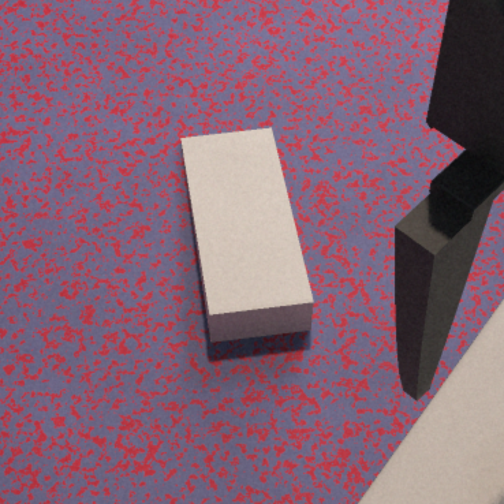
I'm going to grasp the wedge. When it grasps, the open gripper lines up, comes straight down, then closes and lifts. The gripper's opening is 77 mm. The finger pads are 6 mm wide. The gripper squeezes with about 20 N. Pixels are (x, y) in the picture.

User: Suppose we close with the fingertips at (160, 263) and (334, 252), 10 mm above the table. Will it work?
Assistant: Yes
